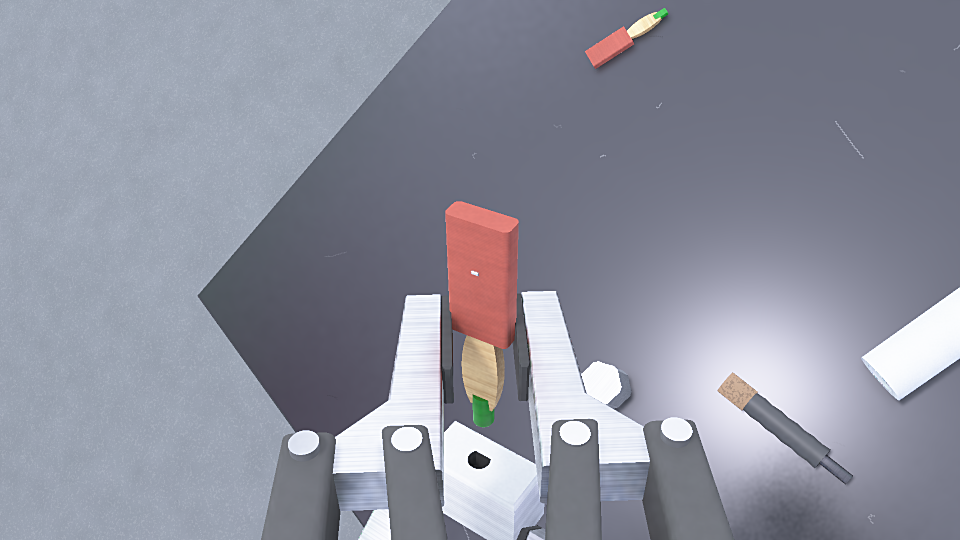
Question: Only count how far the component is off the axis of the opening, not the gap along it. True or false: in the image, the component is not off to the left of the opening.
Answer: True
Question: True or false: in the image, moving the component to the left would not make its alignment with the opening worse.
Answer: True
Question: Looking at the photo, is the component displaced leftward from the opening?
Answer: No
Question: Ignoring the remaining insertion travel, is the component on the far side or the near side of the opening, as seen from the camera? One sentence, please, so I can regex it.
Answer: It is on the far side.
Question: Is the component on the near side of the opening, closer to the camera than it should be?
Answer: No
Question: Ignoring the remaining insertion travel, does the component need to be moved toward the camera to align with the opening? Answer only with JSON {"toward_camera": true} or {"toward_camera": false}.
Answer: {"toward_camera": true}
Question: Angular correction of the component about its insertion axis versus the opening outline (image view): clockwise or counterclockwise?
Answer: clockwise
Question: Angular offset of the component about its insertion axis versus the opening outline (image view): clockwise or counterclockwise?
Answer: counterclockwise
